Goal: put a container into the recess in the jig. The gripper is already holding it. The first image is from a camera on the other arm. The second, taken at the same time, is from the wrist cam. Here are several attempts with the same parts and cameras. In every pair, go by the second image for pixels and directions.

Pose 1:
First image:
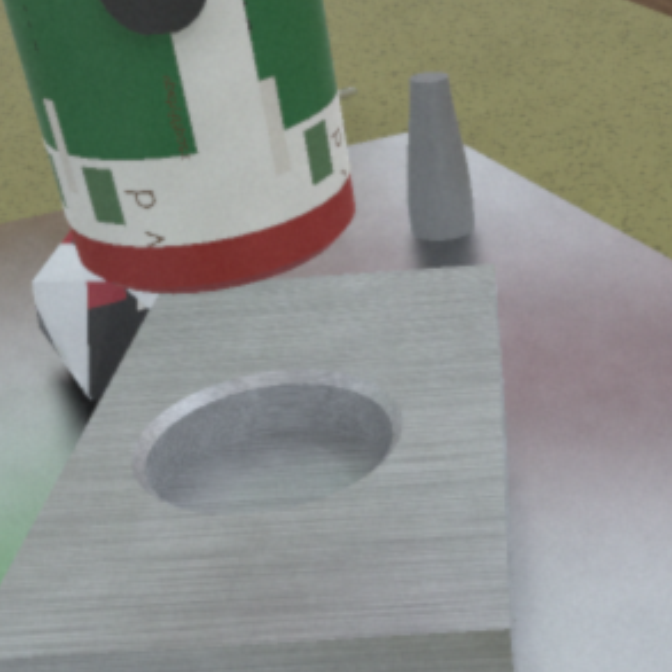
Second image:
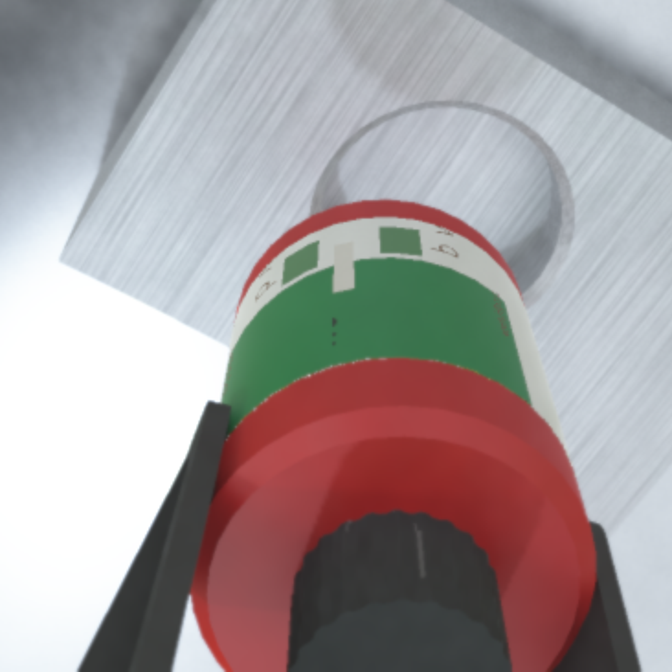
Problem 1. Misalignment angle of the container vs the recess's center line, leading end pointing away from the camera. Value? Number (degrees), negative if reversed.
2
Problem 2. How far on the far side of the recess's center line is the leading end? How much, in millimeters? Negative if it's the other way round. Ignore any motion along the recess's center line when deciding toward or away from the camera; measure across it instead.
-7.6
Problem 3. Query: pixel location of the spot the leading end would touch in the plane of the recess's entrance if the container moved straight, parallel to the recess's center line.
x=370, y=197

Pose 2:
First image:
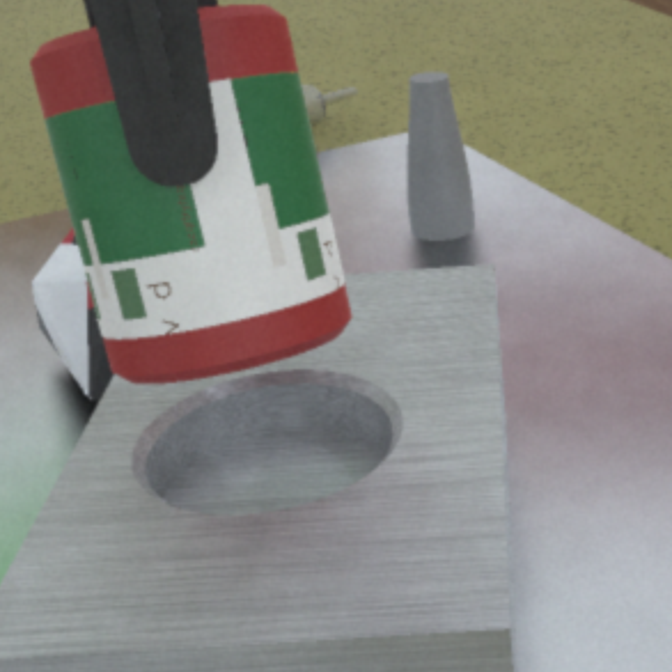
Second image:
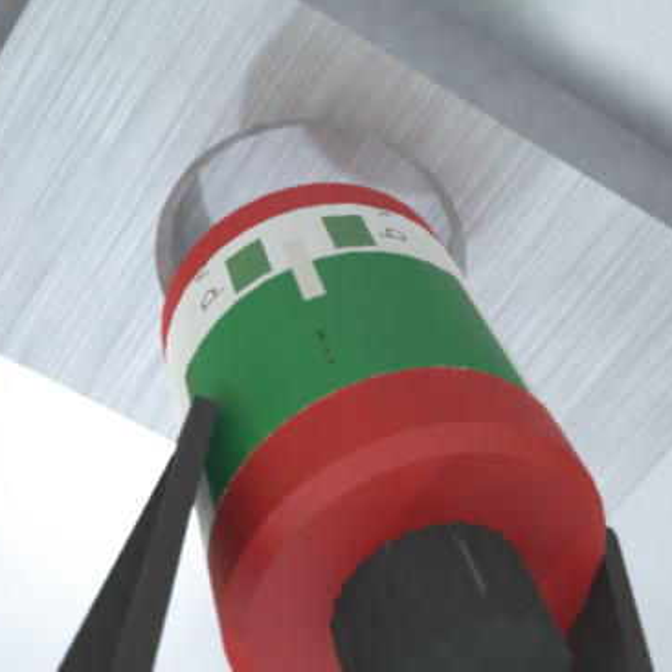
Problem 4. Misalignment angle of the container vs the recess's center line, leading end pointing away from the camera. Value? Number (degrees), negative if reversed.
0
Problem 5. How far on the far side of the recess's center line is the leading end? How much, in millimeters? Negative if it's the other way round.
-2.6
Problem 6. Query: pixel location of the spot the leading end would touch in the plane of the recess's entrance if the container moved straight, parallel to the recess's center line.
x=316, y=247

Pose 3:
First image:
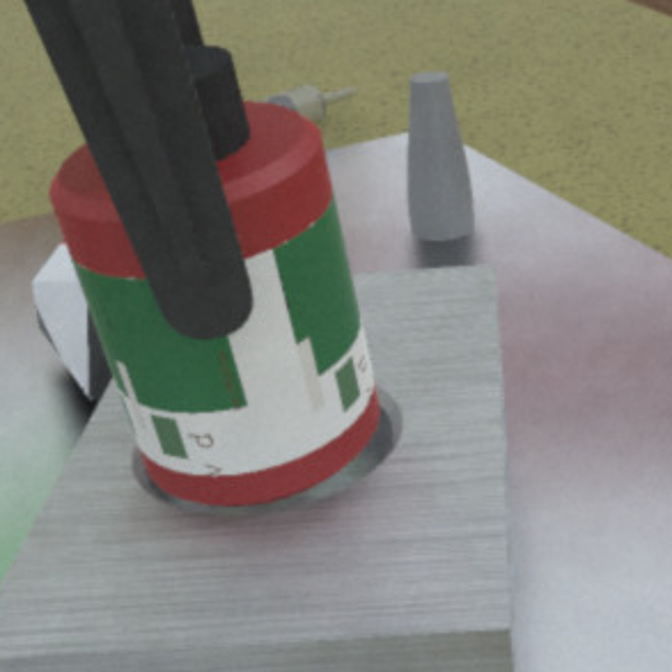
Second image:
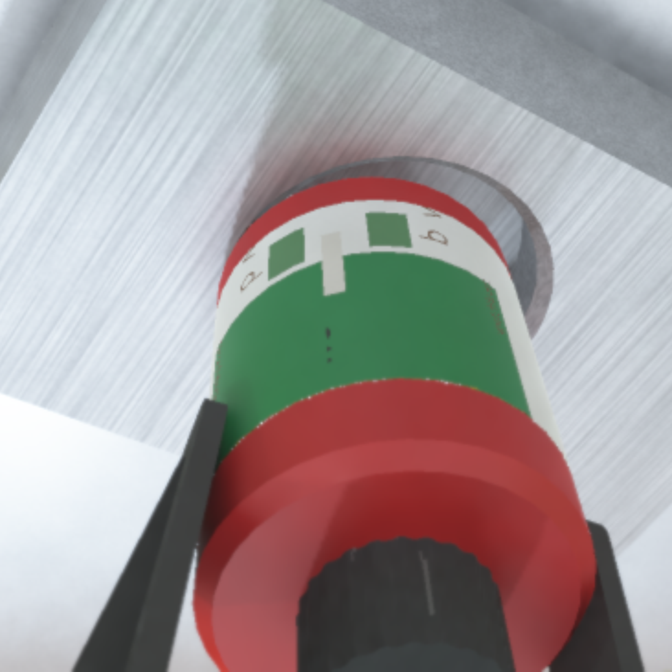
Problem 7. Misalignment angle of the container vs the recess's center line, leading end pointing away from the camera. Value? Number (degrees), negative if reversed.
5
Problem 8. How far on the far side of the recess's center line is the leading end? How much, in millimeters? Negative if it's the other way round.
-2.4
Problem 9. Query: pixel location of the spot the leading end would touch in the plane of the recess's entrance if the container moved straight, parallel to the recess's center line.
x=363, y=287

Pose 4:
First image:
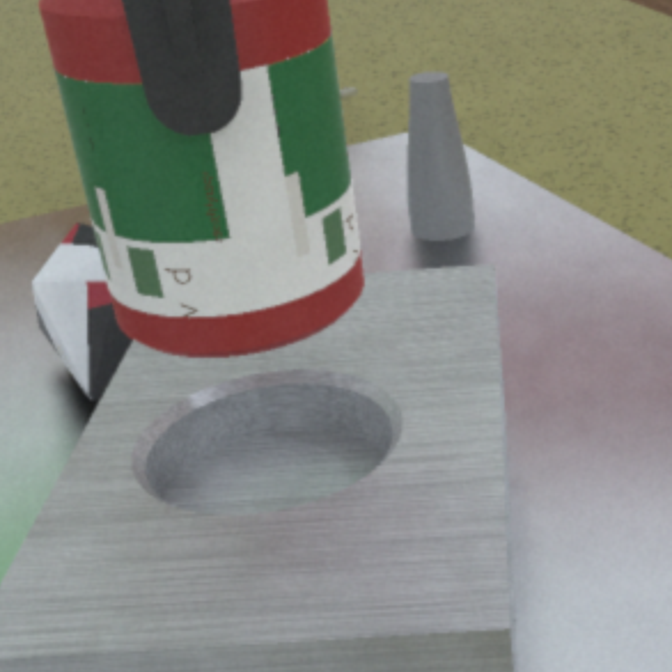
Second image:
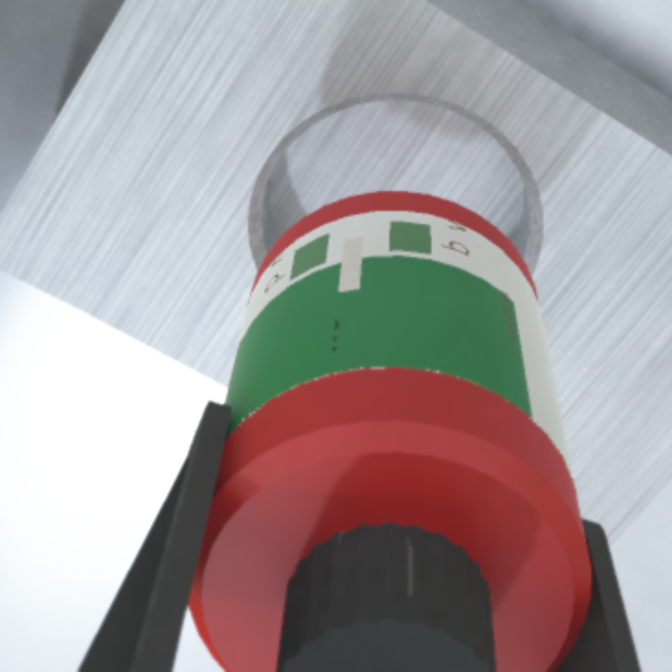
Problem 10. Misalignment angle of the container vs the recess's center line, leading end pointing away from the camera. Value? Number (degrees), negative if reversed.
0
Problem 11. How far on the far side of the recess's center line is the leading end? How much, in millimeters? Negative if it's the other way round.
0.0
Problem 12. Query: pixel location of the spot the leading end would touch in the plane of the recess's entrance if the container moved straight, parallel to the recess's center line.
x=395, y=230
